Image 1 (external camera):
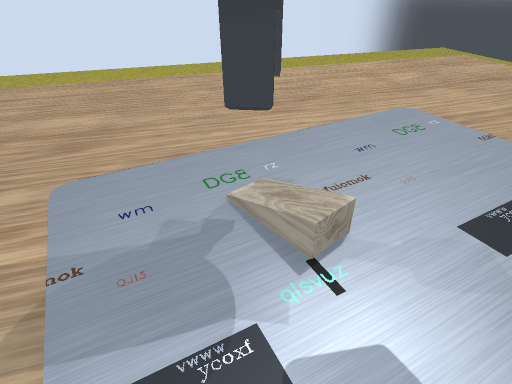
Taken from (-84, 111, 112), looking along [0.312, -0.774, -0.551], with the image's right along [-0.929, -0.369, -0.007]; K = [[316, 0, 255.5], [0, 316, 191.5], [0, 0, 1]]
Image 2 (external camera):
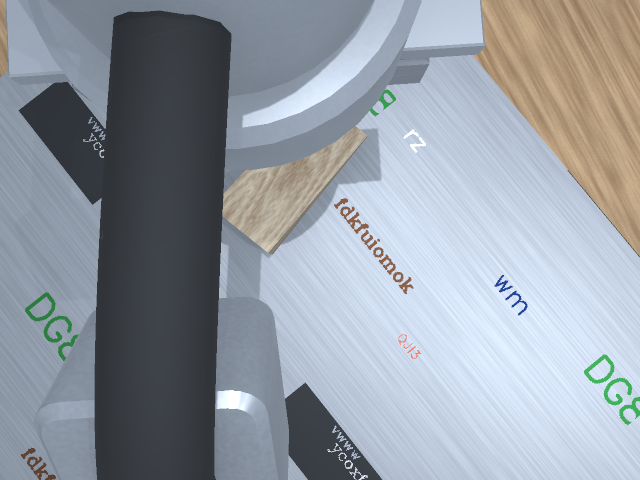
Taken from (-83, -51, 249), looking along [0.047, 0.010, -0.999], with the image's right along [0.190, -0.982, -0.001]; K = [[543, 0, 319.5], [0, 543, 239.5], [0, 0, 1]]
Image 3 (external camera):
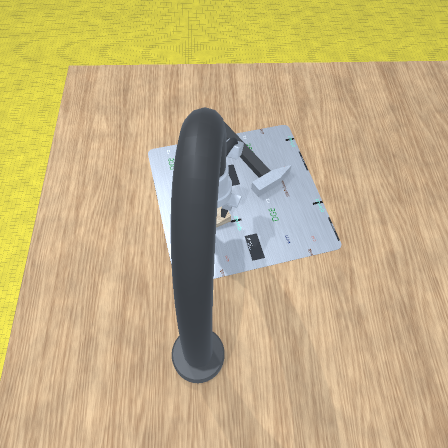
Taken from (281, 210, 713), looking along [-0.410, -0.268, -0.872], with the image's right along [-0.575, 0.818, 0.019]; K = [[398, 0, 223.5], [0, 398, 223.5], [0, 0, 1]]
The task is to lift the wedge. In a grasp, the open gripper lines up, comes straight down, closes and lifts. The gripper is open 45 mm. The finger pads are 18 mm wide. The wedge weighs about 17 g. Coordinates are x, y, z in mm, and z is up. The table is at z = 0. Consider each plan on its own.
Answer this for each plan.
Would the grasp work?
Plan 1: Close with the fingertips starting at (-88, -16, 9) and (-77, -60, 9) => No
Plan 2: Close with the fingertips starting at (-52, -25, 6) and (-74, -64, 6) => No
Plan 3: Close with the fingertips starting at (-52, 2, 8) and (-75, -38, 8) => Yes
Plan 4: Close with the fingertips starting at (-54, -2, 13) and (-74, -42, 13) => Yes
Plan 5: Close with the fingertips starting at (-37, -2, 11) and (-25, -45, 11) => No
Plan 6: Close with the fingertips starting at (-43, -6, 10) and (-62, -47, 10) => Yes
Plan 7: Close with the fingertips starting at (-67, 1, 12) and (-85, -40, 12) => Yes
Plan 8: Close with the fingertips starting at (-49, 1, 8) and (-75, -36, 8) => Yes
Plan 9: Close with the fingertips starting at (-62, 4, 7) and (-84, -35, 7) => Yes
